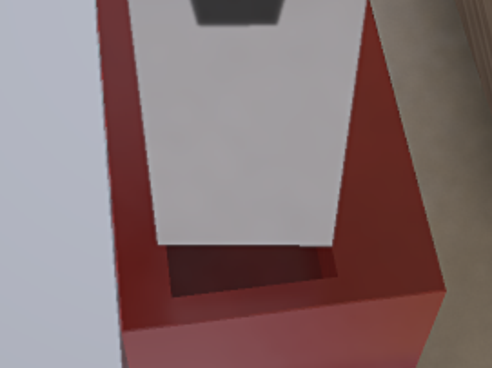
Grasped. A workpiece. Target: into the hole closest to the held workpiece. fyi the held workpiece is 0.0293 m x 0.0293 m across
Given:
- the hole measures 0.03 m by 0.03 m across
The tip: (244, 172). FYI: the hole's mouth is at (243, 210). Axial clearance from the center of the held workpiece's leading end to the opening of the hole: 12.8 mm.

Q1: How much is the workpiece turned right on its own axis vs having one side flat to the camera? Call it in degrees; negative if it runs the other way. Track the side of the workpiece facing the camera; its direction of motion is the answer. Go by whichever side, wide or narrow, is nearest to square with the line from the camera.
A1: 1
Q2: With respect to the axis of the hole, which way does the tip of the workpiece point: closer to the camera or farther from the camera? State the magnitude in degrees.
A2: Closer, 3 degrees
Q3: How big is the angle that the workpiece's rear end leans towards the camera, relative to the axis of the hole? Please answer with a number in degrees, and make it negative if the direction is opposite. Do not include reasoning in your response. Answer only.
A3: -3
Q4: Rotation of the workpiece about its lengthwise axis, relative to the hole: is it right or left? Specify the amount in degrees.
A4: Left, 8 degrees
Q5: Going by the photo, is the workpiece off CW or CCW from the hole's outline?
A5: It's off 8° CW.
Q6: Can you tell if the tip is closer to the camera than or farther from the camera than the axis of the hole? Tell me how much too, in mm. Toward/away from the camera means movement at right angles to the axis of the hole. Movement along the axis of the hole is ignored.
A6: Farther, 1.3 mm
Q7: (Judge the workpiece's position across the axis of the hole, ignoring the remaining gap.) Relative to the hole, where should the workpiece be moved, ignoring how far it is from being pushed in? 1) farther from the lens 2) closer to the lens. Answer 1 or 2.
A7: 2
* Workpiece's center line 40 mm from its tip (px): (245, 37)
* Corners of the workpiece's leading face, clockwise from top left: (171, 108), (316, 109), (323, 242), (165, 241)
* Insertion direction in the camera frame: [0.01, 0.61, 0.79]
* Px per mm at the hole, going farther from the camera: 4.9
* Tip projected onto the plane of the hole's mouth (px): (243, 204)
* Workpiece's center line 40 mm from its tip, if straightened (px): (246, 47)
